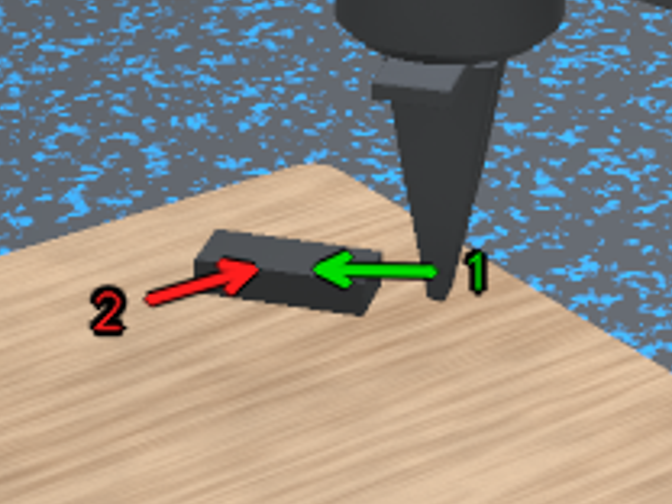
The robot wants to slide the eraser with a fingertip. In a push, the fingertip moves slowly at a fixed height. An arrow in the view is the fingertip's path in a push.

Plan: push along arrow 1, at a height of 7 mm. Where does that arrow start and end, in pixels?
From (431, 271) to (320, 269)

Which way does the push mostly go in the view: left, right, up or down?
left

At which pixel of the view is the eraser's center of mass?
(288, 272)

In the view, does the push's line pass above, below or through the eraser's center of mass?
Through it

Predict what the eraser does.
It slides along with almost no turn.
